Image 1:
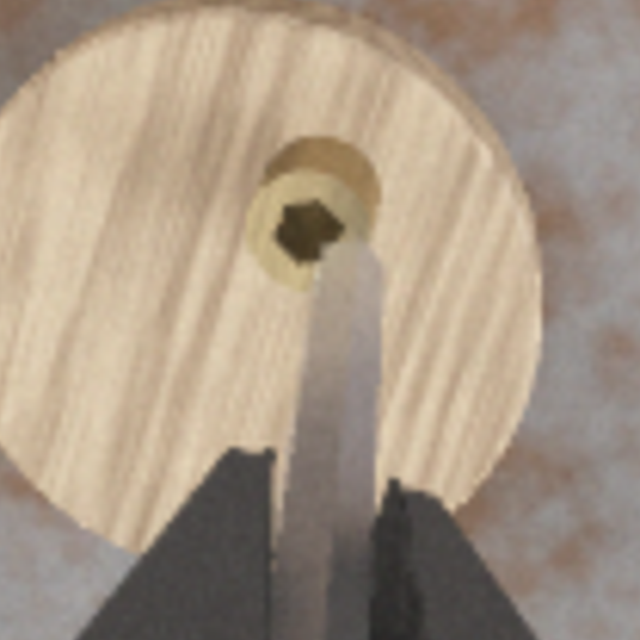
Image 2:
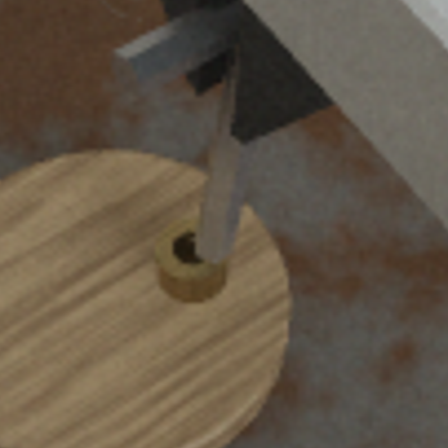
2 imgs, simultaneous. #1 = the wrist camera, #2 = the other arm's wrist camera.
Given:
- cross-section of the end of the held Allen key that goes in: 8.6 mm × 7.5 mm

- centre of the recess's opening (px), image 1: (308, 232)
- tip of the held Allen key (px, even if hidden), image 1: (349, 271)
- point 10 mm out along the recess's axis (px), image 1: (295, 272)
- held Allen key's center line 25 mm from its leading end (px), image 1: (338, 375)
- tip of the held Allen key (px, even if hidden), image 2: (212, 247)
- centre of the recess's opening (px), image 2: (191, 248)
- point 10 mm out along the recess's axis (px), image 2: (191, 225)
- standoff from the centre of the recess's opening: 7.5 mm
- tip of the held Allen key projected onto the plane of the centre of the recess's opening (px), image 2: (212, 264)
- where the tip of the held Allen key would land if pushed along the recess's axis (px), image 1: (356, 240)
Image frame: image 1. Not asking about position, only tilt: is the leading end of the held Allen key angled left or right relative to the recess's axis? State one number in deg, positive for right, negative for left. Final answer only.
-3.0
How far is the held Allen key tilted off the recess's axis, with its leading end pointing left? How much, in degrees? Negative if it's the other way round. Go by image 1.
3.0
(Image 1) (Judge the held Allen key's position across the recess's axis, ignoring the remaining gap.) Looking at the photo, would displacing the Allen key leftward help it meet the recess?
Yes
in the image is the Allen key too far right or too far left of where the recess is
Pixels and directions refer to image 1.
too far right
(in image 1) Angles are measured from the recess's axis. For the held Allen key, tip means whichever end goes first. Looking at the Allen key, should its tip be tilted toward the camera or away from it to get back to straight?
toward
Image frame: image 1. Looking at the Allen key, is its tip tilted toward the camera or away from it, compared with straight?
away
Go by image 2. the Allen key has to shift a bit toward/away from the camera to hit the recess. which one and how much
away, 4.2 mm
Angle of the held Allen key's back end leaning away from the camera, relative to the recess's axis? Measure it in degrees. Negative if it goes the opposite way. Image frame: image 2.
1.2
